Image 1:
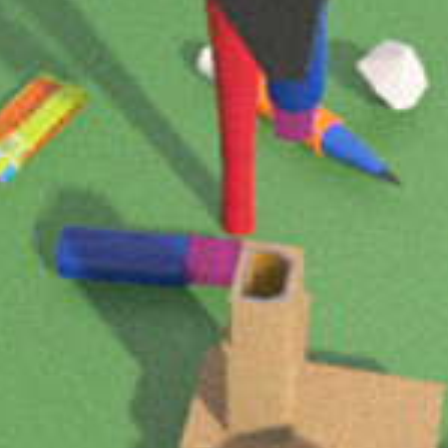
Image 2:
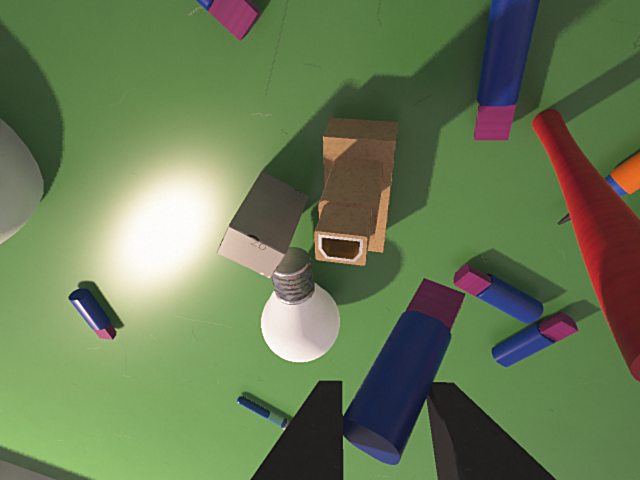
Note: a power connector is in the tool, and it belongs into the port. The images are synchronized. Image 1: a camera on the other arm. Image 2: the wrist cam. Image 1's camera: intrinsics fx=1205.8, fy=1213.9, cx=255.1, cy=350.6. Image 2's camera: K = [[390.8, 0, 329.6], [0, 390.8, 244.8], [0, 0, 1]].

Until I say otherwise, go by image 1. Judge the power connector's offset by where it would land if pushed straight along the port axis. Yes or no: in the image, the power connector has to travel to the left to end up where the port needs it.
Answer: Yes

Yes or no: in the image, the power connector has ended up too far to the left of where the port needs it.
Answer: No

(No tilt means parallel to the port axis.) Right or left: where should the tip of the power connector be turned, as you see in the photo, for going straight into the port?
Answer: left

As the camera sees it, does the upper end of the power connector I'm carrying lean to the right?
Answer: No

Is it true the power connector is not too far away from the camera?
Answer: No

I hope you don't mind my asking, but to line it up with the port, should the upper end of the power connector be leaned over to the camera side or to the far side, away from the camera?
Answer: Far side

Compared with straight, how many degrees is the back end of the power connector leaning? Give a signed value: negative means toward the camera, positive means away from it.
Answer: -20°
